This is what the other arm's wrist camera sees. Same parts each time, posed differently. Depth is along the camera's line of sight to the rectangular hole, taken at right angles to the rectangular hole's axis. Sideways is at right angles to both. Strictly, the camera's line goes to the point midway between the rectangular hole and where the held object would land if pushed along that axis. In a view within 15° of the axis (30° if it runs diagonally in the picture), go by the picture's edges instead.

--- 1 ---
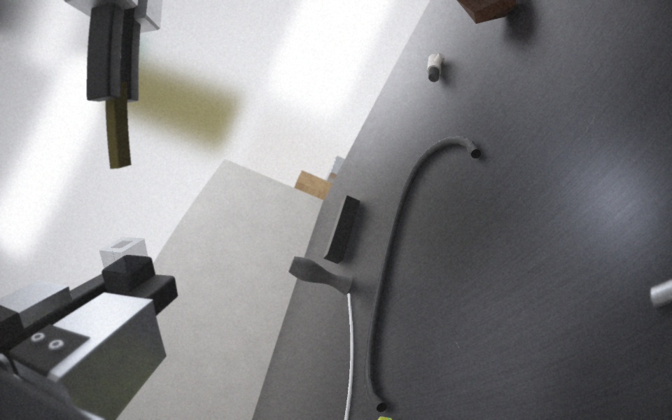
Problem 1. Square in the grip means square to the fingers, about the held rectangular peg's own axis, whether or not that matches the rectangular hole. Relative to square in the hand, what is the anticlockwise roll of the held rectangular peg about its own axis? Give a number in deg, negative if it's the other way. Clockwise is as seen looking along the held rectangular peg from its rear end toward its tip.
-18.4
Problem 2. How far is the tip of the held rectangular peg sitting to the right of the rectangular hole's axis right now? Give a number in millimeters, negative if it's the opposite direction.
5
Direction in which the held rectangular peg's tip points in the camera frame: [0.00, 0.96, 0.29]

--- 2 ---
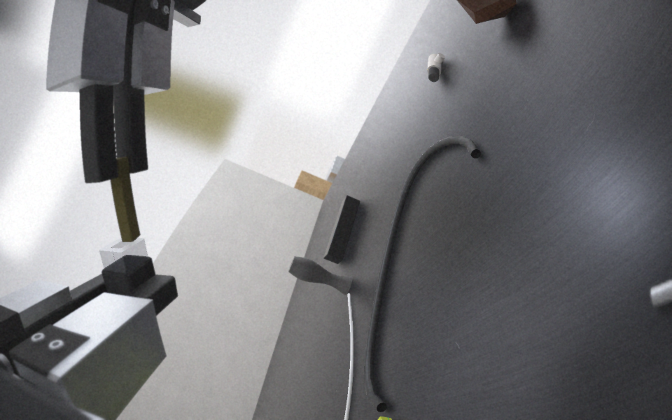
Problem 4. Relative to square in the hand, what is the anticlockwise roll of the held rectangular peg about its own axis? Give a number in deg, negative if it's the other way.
11.3
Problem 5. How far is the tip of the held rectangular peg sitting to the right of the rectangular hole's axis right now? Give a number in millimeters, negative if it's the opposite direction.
5
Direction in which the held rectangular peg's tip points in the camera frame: [0.01, 0.96, 0.29]

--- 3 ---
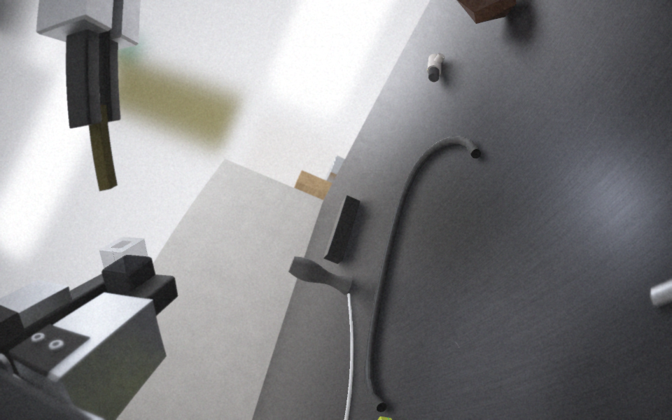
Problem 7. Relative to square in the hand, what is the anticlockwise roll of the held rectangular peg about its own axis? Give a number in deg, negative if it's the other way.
0.2
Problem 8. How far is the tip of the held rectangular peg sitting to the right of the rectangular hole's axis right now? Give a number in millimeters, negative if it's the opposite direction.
-1
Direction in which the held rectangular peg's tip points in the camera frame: [0.06, 0.95, 0.30]
